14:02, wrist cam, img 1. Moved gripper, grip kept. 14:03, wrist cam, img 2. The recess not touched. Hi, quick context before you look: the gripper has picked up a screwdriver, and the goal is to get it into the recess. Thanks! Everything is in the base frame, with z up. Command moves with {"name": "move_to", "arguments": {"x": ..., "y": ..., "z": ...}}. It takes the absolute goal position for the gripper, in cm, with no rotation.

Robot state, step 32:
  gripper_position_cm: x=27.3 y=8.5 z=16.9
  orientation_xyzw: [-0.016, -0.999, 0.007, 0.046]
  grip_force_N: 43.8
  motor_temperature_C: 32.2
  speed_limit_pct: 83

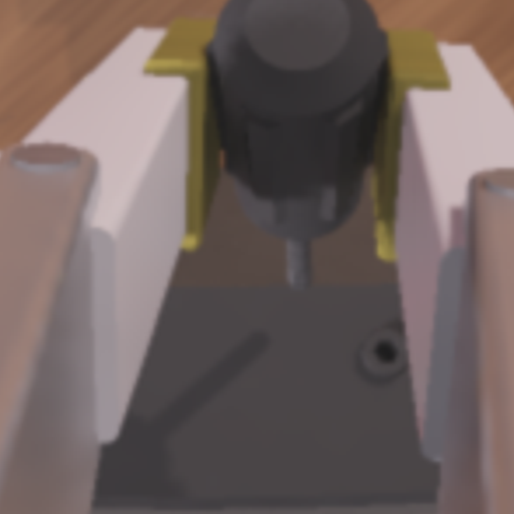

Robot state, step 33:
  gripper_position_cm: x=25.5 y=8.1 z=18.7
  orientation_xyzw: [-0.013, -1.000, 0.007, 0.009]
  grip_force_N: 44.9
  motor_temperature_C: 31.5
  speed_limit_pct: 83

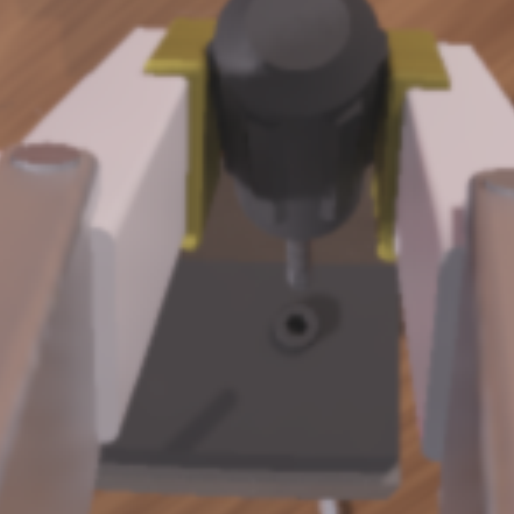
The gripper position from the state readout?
x=25.5 y=8.1 z=18.7
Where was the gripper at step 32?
x=27.3 y=8.5 z=16.9
